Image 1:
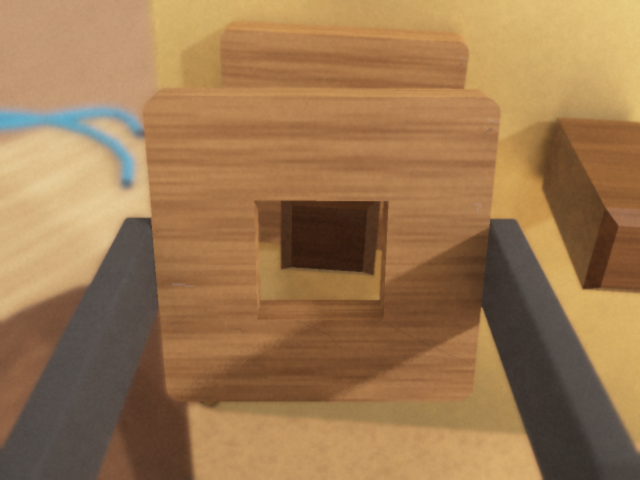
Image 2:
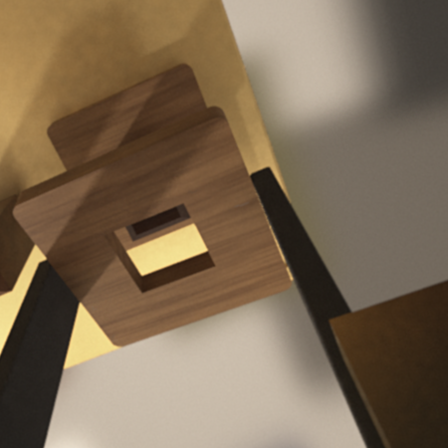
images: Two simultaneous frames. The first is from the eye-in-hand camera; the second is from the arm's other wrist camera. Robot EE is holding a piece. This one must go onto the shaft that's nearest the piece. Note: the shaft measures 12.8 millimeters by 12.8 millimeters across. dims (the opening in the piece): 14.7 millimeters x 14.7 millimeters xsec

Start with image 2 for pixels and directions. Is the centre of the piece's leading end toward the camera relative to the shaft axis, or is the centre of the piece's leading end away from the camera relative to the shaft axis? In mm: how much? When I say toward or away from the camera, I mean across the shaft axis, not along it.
Away, 3.1 mm

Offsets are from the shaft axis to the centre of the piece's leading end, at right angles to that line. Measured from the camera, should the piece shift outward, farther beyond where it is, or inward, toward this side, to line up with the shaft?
Inward

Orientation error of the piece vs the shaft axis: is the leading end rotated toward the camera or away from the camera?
Toward

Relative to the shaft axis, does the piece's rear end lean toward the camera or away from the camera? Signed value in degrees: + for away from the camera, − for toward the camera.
11

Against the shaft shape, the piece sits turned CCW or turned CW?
CCW

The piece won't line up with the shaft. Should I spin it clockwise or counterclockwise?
Spin it 2° clockwise.

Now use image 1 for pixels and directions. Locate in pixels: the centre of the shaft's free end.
(328, 239)

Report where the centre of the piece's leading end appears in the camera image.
(320, 244)

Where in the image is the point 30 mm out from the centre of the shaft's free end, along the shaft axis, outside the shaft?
(308, 407)

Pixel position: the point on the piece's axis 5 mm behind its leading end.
(320, 261)

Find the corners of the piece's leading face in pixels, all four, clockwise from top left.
(150, 87), (491, 88), (463, 378), (174, 378)

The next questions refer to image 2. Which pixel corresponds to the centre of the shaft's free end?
(148, 205)

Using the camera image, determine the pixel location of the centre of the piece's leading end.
(160, 234)

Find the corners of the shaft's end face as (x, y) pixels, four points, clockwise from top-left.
(115, 193), (161, 174), (181, 217), (136, 235)

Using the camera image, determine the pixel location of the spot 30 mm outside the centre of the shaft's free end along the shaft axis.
(151, 283)

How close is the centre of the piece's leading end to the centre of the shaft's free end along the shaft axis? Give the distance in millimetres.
6.9 mm

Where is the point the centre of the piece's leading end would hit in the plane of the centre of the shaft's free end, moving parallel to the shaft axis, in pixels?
(159, 219)

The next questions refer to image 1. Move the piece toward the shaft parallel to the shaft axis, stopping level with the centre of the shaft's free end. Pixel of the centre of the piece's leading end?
(324, 215)

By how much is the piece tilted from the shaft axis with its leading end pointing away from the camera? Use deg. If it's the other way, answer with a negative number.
11

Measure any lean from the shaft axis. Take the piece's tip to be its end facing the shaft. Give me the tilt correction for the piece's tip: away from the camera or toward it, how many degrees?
Toward the camera, 11°
